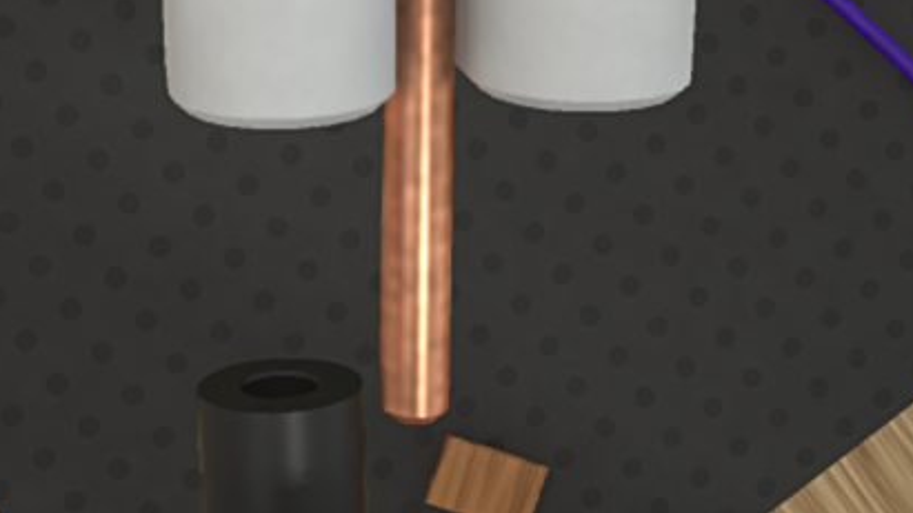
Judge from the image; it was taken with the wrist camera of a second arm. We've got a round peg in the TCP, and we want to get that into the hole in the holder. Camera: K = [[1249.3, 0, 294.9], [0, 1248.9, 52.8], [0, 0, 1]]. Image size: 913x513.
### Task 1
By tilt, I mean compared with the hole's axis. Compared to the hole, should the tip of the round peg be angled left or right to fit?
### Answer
Right.

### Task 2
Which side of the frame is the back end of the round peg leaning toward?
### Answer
Right

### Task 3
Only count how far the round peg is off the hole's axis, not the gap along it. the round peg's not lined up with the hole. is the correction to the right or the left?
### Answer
to the left

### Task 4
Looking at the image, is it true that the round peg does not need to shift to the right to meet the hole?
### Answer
Yes

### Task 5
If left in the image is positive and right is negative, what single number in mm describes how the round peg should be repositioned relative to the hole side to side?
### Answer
+9 mm

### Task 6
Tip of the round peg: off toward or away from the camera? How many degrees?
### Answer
Away, 2°

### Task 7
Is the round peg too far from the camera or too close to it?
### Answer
Too close to the camera, by 7 mm.

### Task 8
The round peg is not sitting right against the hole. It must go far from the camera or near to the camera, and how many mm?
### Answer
Far from the camera, by 7 mm.
